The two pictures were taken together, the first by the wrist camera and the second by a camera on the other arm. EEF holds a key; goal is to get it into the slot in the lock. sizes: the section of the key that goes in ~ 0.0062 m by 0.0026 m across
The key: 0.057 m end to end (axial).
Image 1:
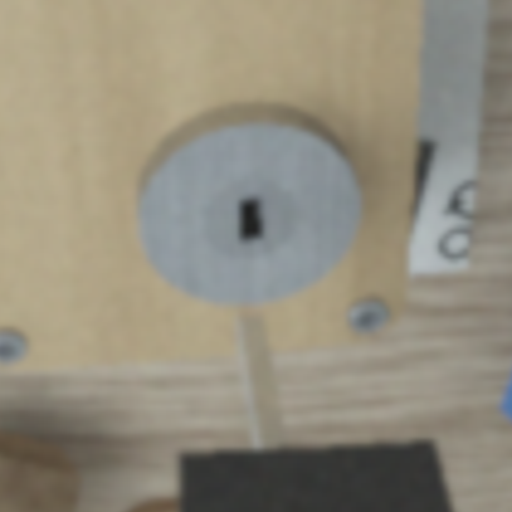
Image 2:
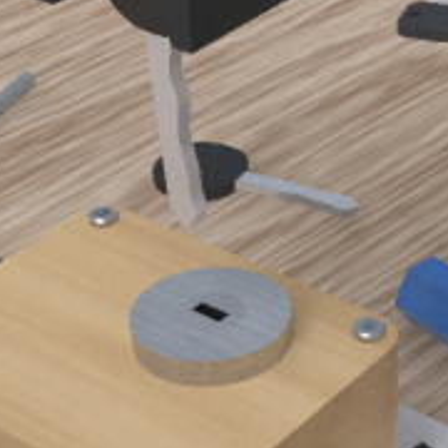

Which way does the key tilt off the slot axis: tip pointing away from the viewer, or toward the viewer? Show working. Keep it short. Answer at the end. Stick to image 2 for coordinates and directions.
If it were straight, the key would be seen about 58° from end-on
It's seen about 60° from end-on
Its rear end leans 60 - 58 = 2° away from the viewer, so its tip points toward the viewer
Answer: toward
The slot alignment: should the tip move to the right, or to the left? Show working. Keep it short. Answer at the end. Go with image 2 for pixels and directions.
Tip at (191, 223), slot at (210, 312)
Gap along the axis ≈ 19.0 mm
Pushed straight in, it lands at (200, 319)
Its miss has a component of 10.7 px to the left
Scale that way ≈ 5.93 px/mm
Offset = 10.7 / 5.93 = 1.8 mm
Answer: right
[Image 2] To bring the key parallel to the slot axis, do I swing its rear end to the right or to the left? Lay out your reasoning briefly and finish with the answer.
Tip at (191, 223)
30 mm back along its center line: (167, 51)
If it were straight, that would be at (175, 53)
The difference has a component of 8.3 px to the left
At about 6.67 px/mm, that's 8.3 / 6.67 = 1.2 mm
Its rear end leans asin(1.2 / 30) = 2° that way, so its tip points to the right
Answer: right
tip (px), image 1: (247, 320)
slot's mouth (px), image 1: (250, 219)
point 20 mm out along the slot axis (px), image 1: (270, 325)
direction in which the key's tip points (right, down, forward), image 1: [0.03, -0.42, 0.91]
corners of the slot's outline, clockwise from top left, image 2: (190, 309), (201, 301), (230, 314), (219, 322)
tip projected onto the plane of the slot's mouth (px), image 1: (230, 220)
